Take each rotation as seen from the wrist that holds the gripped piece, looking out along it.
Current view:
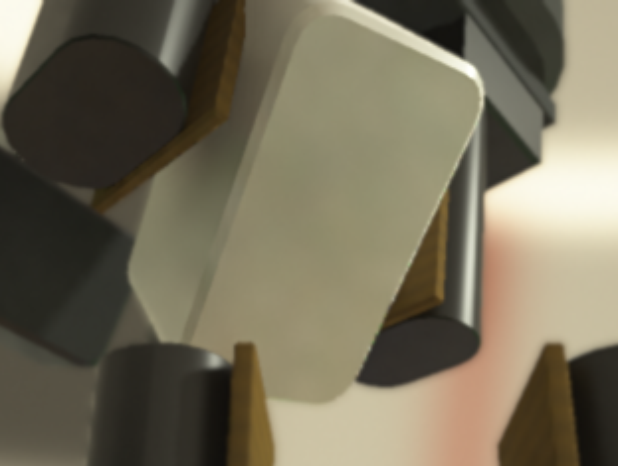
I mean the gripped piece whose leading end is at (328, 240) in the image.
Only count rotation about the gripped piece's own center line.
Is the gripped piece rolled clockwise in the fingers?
Yes
